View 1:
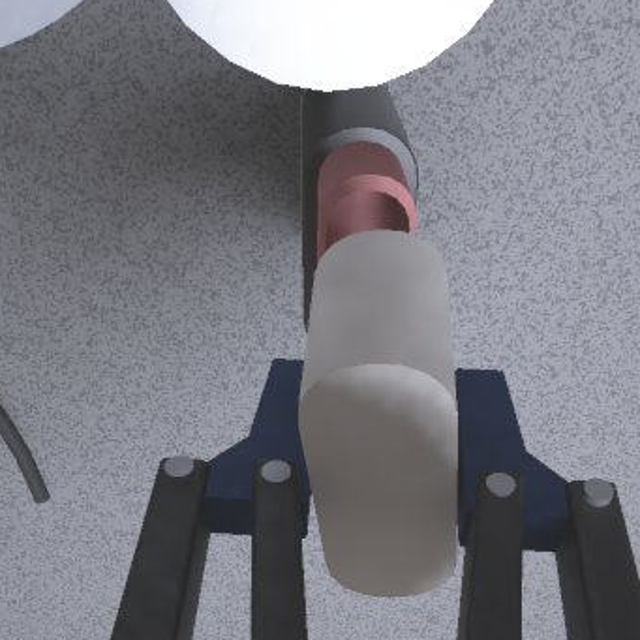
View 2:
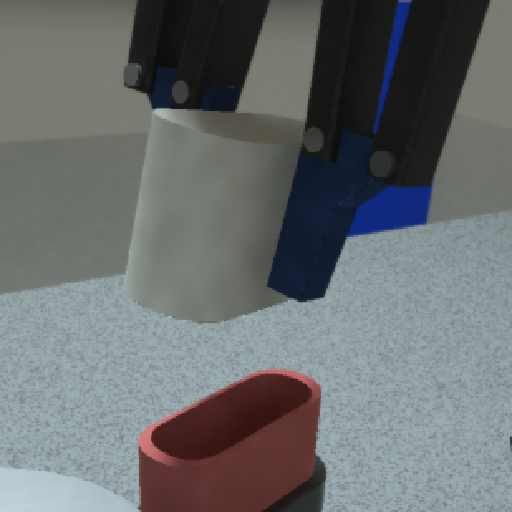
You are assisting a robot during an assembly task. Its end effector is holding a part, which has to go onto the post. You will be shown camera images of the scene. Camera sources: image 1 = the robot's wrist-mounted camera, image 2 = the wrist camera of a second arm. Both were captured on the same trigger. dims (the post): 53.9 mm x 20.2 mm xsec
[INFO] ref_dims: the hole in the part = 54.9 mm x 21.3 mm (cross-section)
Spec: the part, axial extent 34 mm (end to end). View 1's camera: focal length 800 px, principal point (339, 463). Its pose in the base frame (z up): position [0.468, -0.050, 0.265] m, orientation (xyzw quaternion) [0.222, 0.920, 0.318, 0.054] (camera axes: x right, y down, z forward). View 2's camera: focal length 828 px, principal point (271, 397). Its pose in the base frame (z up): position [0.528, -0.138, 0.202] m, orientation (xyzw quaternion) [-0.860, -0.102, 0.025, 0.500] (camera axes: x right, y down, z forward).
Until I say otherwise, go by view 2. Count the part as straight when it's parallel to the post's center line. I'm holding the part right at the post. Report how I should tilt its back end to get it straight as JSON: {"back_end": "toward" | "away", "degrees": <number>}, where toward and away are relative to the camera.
{"back_end": "toward", "degrees": 4.3}

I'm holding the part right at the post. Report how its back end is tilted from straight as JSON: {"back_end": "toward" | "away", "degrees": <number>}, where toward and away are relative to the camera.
{"back_end": "away", "degrees": 4.3}

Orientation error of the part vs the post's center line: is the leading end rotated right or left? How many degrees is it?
Left, 10.1 degrees

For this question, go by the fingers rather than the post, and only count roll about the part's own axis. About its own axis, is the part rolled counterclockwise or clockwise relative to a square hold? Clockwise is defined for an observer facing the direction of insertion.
Counterclockwise

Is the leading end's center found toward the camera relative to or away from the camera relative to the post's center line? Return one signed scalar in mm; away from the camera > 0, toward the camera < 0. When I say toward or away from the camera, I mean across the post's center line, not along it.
0

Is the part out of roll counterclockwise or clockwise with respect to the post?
Counterclockwise
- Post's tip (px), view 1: (364, 296)
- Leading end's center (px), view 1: (386, 361)
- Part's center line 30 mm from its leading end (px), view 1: (384, 478)
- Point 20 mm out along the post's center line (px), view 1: (371, 339)
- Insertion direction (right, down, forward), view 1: [-0.04, -0.61, 0.79]
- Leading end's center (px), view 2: (229, 287)
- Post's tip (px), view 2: (235, 412)
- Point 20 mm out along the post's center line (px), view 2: (239, 337)
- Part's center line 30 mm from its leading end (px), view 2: (260, 149)
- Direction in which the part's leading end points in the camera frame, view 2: [-0.23, 0.88, 0.42]
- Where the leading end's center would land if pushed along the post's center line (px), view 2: (224, 412)
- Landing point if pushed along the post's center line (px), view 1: (373, 289)
